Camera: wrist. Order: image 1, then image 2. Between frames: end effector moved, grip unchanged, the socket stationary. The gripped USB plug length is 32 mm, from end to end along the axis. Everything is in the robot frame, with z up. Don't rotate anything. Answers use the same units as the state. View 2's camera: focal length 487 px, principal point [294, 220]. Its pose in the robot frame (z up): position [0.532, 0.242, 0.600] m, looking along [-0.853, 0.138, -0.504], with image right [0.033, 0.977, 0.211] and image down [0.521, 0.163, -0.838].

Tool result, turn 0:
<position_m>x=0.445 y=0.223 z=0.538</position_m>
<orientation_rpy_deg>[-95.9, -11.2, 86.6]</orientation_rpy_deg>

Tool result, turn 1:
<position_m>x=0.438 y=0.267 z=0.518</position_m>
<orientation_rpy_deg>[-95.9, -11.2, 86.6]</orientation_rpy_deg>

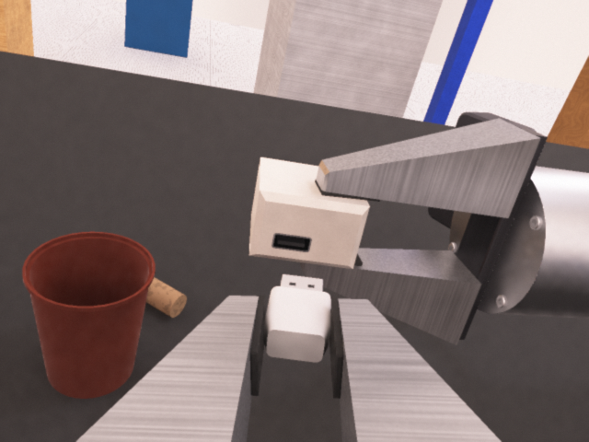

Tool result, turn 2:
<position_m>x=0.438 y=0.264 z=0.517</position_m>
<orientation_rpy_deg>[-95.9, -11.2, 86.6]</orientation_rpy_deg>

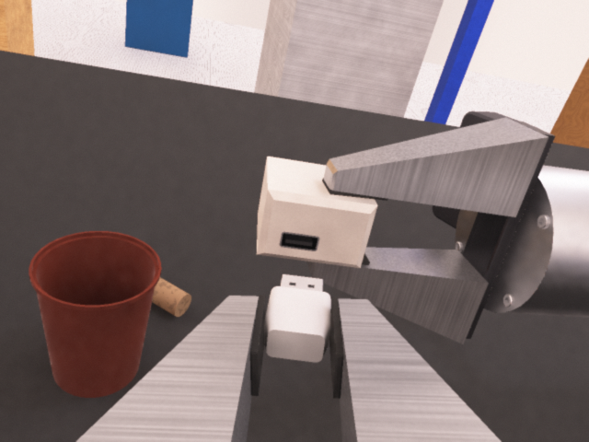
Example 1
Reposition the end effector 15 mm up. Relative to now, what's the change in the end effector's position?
x=0.000 y=0.000 z=0.015
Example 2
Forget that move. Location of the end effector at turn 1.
x=0.438 y=0.267 z=0.518
